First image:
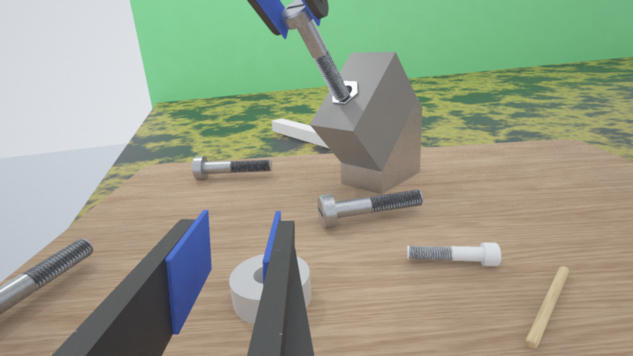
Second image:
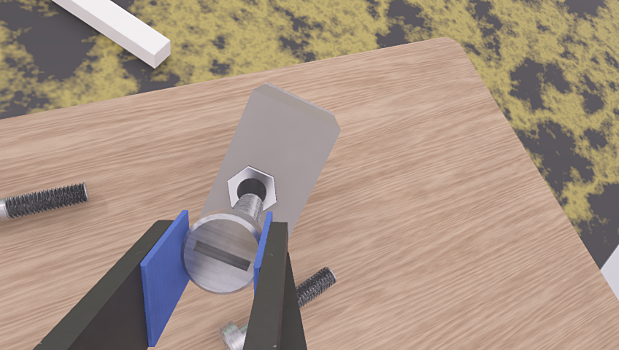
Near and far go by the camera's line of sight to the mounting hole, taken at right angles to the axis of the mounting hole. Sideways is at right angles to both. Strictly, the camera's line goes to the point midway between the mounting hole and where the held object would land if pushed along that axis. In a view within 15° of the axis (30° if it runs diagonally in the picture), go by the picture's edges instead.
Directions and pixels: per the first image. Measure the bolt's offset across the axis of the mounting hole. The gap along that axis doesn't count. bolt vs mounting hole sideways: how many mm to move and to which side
3.2 mm, right

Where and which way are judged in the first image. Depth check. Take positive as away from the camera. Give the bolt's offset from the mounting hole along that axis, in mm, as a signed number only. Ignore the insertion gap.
-4.9

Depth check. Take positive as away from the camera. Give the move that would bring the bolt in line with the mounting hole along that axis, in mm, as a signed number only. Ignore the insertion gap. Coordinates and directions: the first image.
+4.9

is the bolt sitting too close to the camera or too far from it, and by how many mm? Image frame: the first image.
too close to the camera, 4.9 mm

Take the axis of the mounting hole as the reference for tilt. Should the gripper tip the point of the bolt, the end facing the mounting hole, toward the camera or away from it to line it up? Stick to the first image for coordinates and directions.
Away from it

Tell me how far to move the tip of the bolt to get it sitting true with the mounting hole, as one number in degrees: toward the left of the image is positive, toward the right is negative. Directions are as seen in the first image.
-5.5°

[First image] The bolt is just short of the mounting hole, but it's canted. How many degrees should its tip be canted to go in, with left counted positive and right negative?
-5.5°
